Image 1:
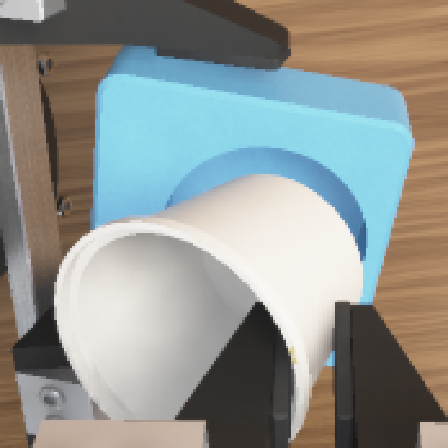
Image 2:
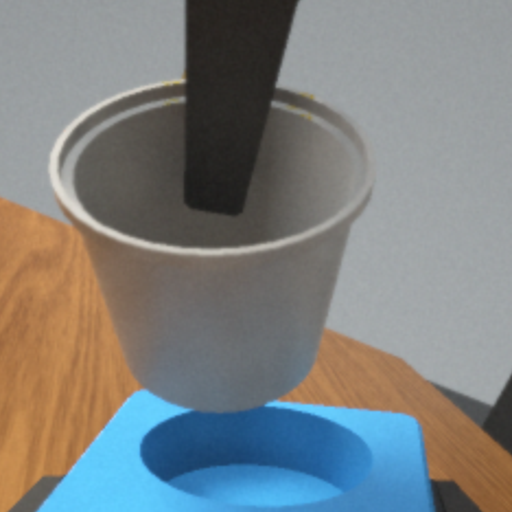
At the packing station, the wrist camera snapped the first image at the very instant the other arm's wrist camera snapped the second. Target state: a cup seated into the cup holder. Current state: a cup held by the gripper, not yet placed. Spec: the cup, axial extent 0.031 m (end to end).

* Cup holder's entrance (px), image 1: (264, 241)
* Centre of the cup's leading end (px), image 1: (277, 261)
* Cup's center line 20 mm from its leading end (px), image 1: (215, 317)
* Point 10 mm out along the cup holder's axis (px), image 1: (261, 269)
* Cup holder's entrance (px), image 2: (256, 448)
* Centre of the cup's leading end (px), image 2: (221, 339)
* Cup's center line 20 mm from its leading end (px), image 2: (217, 231)
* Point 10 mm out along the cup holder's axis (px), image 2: (259, 392)
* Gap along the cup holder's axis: 17 mm
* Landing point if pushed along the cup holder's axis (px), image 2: (218, 439)
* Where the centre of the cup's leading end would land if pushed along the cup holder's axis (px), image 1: (281, 211)

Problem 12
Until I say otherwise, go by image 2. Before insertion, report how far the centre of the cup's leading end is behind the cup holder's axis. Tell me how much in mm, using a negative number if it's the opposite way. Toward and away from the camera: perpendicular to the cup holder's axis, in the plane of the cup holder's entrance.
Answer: 3

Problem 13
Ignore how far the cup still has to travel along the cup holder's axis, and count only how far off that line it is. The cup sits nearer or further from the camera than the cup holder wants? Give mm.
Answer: Further, 3 mm.

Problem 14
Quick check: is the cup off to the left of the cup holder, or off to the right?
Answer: It's off to the left.

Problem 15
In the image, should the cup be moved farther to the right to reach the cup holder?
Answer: Yes

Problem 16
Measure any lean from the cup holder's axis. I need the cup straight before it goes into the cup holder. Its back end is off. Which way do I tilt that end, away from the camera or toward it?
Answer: Away from the camera.

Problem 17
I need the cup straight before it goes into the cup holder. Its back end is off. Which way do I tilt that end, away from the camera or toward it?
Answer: Away from the camera.

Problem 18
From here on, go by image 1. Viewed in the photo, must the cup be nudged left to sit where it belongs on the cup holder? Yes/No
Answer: Yes

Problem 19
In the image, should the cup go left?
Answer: Yes

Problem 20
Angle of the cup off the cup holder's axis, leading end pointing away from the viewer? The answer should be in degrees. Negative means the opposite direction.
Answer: 0.6
